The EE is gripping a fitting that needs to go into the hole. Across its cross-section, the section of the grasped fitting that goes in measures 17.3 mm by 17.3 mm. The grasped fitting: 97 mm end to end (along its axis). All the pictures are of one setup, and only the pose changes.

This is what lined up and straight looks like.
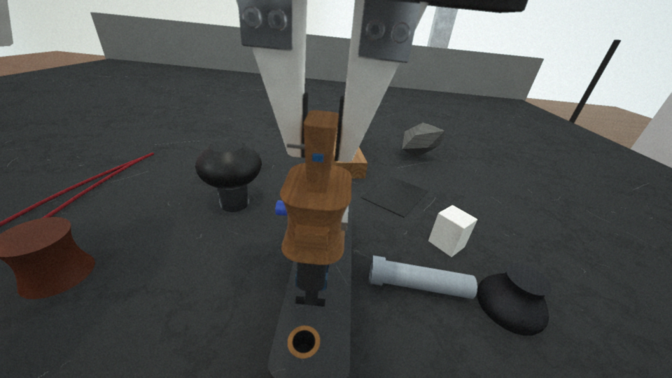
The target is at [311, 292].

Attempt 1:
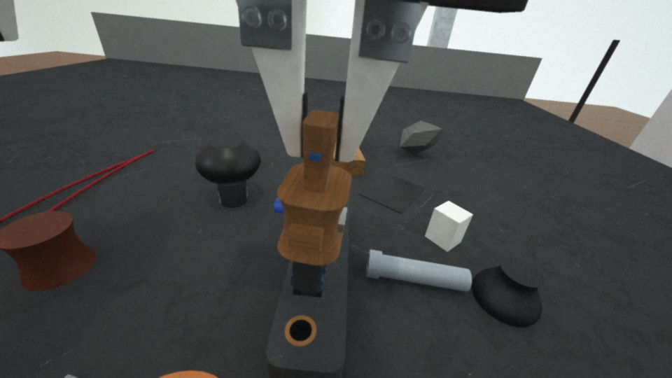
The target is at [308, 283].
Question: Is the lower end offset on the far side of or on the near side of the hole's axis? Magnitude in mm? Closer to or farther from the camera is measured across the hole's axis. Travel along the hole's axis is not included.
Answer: 5.6 mm to the near side
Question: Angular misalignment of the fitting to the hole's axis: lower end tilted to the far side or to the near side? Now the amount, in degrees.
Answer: 0°

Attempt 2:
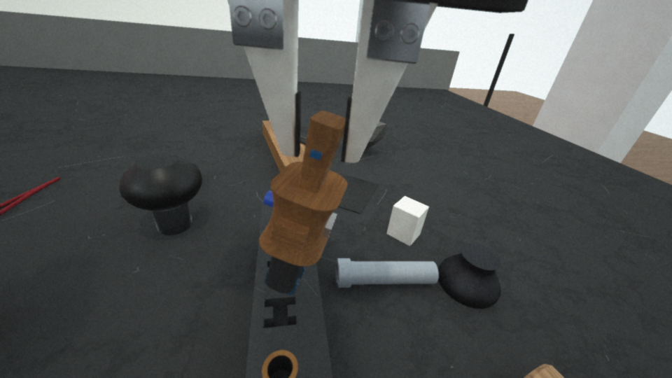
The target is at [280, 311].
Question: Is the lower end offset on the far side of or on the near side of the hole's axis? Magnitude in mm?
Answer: 9.4 mm to the far side
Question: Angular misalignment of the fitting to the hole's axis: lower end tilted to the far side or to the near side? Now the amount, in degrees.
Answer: 0°

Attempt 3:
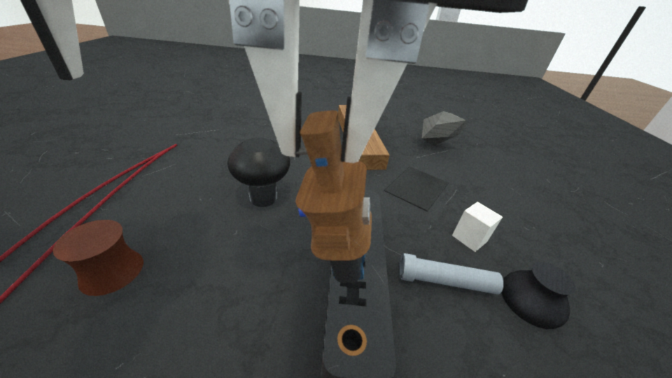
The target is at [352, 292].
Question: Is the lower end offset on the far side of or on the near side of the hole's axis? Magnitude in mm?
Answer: 0.1 mm to the far side

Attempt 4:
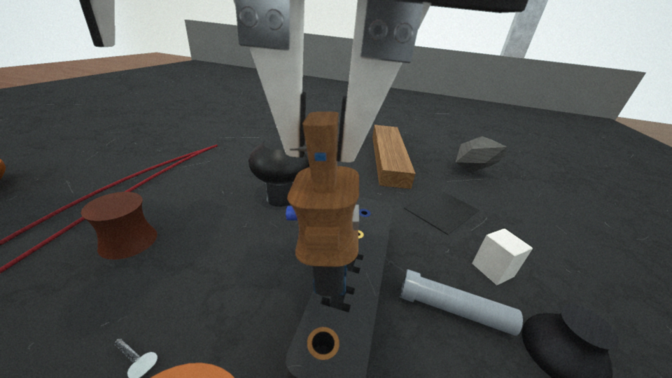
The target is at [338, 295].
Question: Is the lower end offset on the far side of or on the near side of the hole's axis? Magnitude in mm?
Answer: 3.1 mm to the near side
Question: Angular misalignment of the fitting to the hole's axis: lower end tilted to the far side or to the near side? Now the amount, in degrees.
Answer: 2° to the near side

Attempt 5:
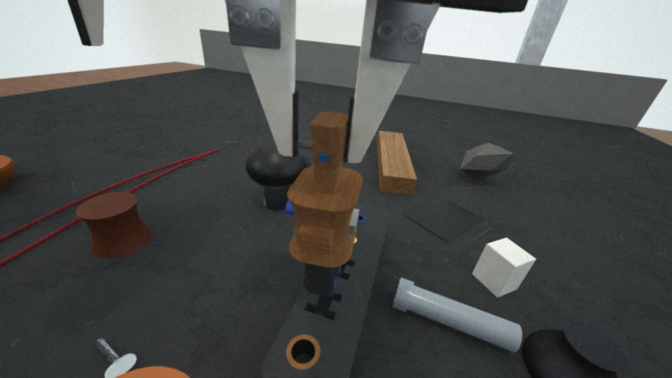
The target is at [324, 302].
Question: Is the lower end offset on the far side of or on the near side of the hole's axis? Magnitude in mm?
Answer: 4.7 mm to the far side
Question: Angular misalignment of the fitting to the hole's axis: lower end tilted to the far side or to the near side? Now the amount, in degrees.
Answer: 0°

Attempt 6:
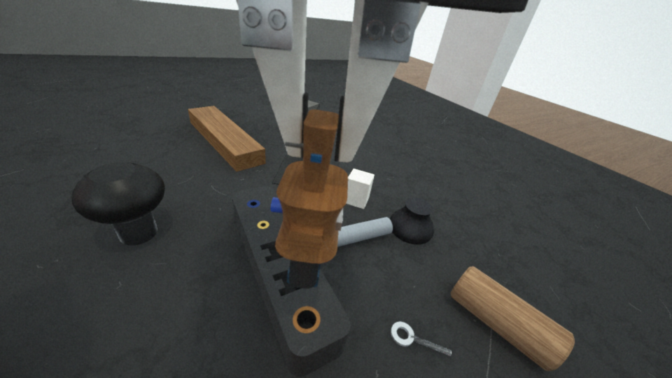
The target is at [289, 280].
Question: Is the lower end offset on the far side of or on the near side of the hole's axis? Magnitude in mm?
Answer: 14.4 mm to the near side
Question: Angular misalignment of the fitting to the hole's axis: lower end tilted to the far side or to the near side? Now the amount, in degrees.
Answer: 2° to the near side

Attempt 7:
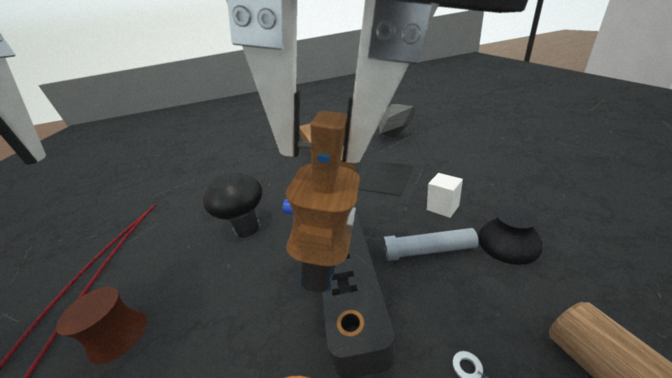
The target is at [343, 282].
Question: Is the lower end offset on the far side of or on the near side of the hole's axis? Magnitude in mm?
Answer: 17.2 mm to the near side
